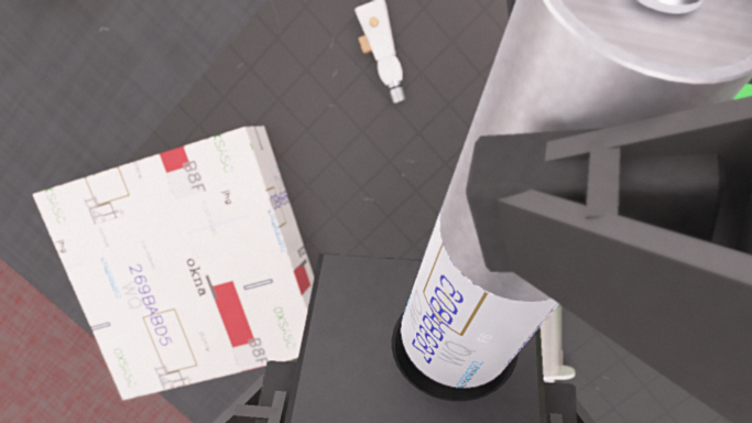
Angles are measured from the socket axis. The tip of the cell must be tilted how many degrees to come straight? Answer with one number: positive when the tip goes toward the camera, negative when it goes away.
+6°
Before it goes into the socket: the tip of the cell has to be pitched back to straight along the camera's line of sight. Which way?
Toward the lens
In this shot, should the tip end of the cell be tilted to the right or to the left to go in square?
It should be tilted to the right.
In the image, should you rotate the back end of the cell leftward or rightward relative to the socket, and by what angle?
Leftward, 9°
